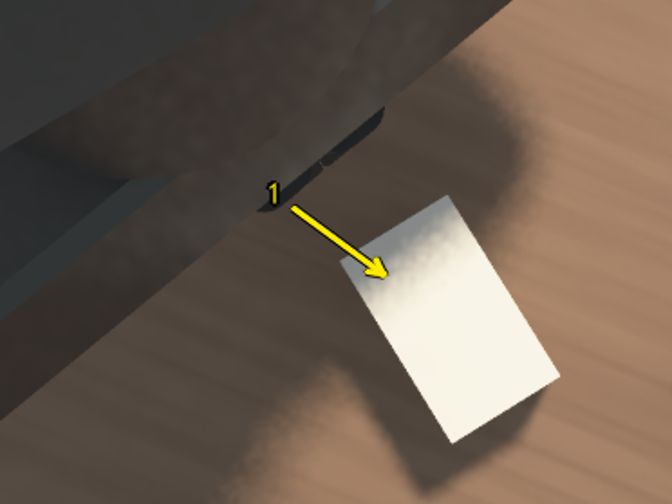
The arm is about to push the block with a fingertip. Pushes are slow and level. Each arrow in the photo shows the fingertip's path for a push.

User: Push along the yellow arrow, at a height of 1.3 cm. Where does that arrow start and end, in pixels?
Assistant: From (294, 208) to (383, 274)

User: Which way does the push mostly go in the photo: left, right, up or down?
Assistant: right

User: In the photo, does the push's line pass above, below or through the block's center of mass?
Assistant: Through it

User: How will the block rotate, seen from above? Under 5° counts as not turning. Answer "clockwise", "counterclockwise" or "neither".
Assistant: neither
